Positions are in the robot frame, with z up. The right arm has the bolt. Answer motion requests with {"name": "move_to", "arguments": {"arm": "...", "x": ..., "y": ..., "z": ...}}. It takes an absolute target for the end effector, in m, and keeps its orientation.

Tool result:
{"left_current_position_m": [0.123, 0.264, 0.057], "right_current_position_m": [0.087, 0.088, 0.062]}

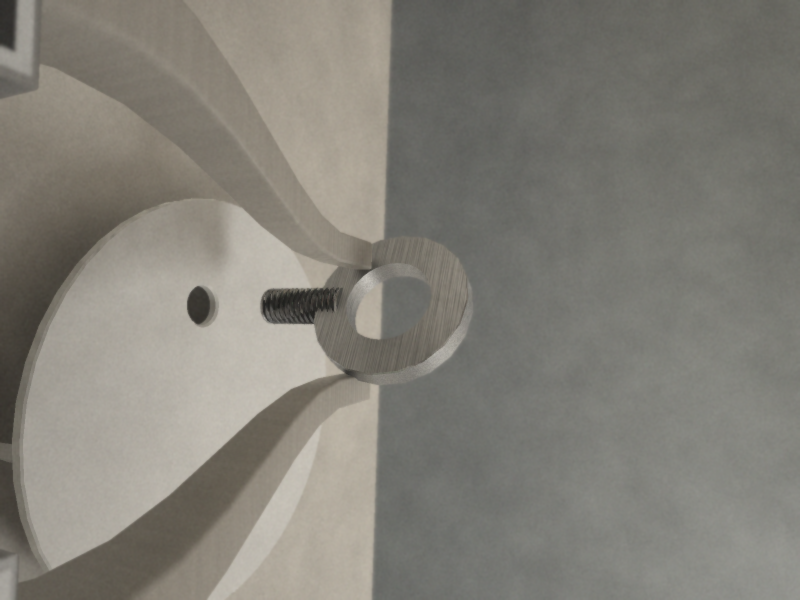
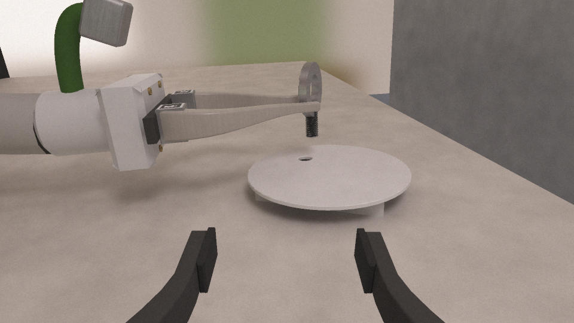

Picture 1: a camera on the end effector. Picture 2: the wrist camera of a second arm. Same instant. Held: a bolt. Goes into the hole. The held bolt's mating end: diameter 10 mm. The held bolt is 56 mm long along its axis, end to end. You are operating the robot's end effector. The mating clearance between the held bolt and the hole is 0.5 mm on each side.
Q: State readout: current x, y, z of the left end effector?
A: [0.123, 0.264, 0.057]
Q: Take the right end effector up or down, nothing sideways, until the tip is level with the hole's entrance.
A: {"name": "move_to", "arguments": {"arm": "right", "x": 0.087, "y": 0.088, "z": 0.044}}
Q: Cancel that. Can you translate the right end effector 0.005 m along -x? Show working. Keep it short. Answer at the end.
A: Now at [0.087, 0.088, 0.062]
Move by [-0.005, 0.000, 0.000]
x: 0.087 - 0.005 = 0.082
y: 0.088 + 0.000 = 0.088
z: 0.062 + 0.000 = 0.062
=> {"name": "move_to", "arguments": {"arm": "right", "x": 0.082, "y": 0.088, "z": 0.062}}
